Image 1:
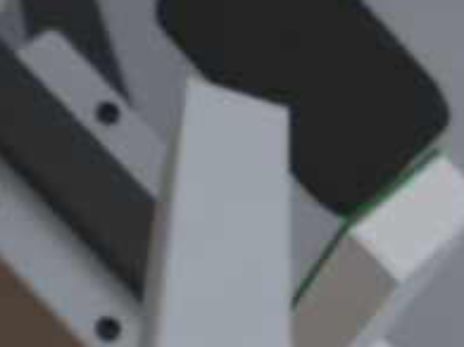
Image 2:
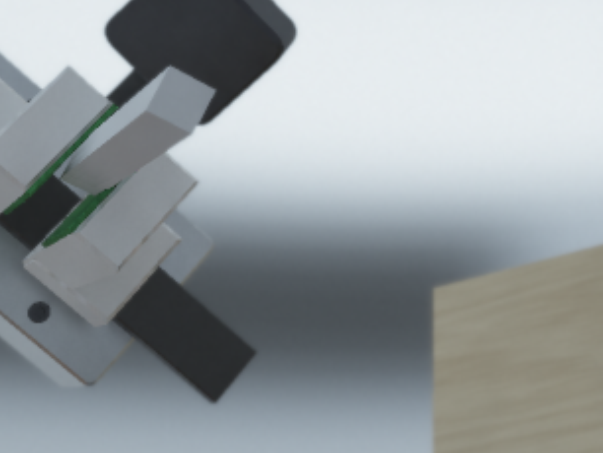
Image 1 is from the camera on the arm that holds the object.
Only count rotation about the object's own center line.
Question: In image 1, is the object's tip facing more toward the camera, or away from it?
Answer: Away

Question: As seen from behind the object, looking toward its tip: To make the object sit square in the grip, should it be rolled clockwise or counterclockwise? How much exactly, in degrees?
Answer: Counterclockwise, 15°

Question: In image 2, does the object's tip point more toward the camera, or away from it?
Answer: Toward

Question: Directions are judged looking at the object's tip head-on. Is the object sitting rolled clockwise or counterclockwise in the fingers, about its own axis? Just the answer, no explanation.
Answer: Counterclockwise

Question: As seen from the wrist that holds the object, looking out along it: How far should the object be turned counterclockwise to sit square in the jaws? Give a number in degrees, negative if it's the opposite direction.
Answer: 15
